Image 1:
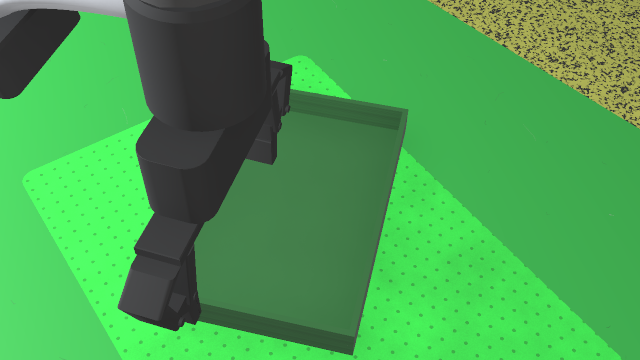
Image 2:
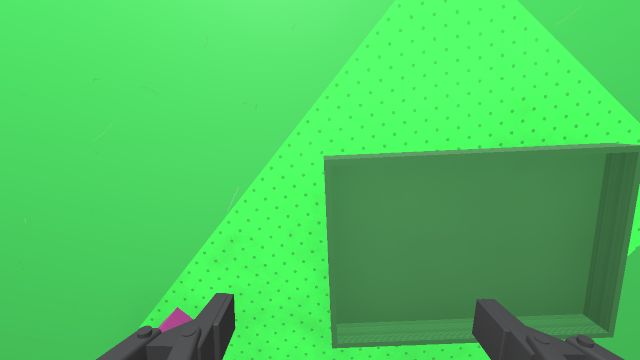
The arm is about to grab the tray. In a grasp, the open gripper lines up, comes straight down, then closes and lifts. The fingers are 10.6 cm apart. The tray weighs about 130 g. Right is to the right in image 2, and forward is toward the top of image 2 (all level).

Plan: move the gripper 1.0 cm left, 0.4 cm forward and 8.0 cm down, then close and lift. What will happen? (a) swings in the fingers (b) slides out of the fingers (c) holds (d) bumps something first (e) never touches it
c

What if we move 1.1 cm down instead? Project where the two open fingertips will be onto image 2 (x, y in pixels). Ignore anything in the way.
(241, 296) and (461, 301)

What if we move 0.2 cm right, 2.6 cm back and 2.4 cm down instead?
(254, 326) and (448, 330)

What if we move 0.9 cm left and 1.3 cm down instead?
(224, 293) and (441, 298)

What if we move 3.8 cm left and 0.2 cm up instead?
(144, 314) and (388, 319)
